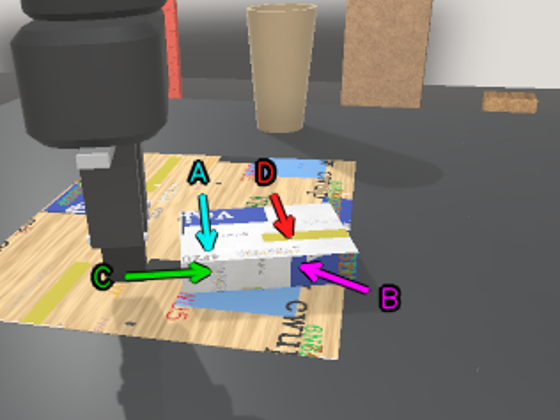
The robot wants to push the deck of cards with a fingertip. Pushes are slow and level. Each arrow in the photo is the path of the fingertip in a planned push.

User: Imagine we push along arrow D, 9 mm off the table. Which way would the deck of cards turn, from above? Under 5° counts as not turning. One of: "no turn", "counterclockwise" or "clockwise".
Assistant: clockwise
